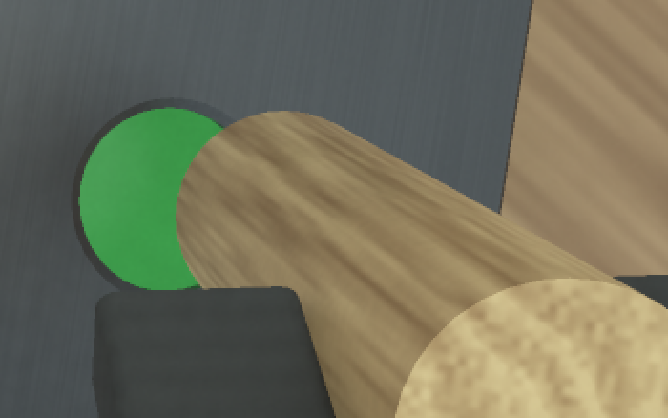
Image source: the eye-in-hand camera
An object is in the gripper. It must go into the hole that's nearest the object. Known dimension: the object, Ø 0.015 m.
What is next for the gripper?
Tilt the object's rear end 6° toward the top of the picture and 5° away from the viewer, pivoting on its tip. Shift the object 1.7 mm toward the bottom of the picture. Then guide it straight in.
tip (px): (283, 217)
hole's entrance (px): (173, 201)
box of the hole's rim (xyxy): [82, 108, 263, 294]
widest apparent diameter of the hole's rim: 186 px
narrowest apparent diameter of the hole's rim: 180 px
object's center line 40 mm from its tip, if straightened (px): (552, 308)
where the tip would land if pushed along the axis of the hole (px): (175, 181)
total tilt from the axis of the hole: 8°
